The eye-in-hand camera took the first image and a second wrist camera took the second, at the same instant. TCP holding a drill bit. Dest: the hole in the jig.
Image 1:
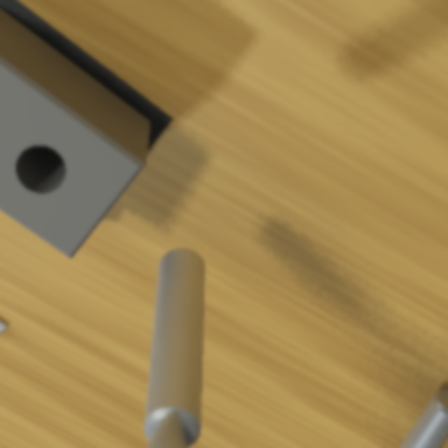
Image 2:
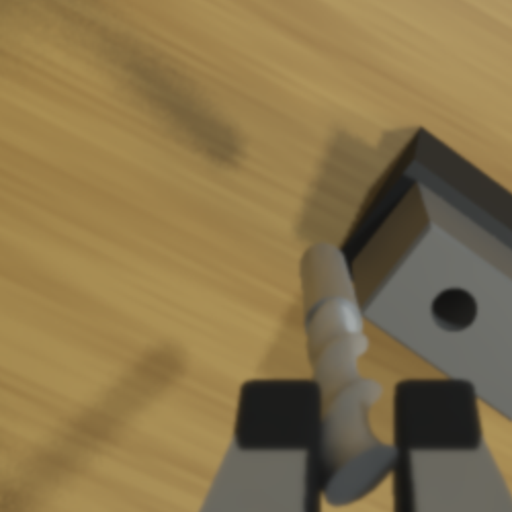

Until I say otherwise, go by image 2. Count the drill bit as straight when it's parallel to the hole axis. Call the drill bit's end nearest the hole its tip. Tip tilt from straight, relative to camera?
8.4° away from the camera.
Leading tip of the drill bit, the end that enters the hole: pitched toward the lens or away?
Away
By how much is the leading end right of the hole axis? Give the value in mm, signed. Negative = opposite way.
-18.7
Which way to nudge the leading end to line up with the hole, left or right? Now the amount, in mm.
Right, 18.7 mm
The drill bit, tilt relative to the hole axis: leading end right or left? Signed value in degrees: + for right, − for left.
-3.3
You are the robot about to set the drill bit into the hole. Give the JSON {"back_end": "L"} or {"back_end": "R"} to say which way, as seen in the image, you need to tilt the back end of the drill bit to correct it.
{"back_end": "L"}
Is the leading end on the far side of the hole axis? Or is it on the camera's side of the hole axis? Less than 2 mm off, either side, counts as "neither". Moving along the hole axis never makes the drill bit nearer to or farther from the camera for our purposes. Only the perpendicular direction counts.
Camera's side
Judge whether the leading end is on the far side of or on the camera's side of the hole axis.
Camera's side
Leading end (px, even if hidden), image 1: [182, 265]
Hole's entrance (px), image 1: [40, 169]
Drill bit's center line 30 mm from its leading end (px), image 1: [174, 395]
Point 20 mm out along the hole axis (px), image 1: [23, 217]
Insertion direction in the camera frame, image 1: [0.03, -0.48, 0.88]
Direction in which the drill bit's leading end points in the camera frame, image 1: [0.06, -0.61, 0.79]
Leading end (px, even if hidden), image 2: [322, 264]
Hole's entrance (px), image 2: [454, 309]
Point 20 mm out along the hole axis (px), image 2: [471, 364]
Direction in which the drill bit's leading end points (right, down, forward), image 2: [-0.06, -0.05, 1.00]
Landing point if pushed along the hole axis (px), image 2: [321, 244]
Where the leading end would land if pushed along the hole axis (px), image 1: [182, 241]
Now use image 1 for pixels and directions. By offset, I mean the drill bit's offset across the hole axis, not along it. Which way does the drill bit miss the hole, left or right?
right
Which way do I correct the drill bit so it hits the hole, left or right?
left
